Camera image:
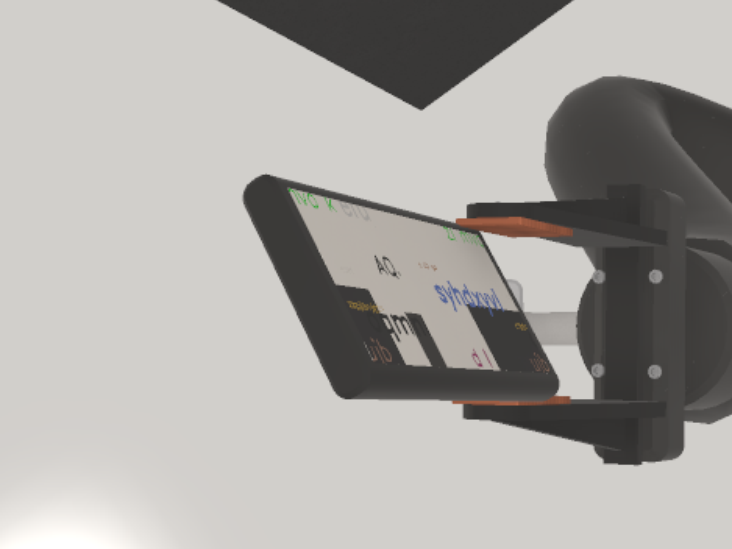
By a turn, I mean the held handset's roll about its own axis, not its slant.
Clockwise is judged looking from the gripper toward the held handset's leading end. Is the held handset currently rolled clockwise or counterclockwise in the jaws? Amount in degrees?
31° clockwise

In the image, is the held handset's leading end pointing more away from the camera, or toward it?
toward
